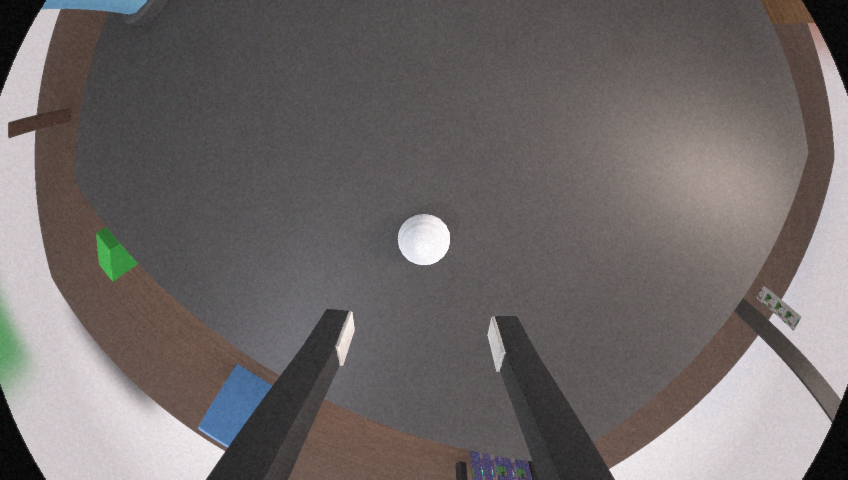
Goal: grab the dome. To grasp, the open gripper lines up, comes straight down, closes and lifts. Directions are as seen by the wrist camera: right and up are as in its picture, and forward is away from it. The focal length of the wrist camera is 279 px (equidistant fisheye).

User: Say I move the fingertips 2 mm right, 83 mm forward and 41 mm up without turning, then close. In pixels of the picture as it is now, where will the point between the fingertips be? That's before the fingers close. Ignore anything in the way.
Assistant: (426, 226)

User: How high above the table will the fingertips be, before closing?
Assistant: 11 mm

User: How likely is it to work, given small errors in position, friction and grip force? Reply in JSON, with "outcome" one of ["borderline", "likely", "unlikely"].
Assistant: {"outcome": "unlikely"}
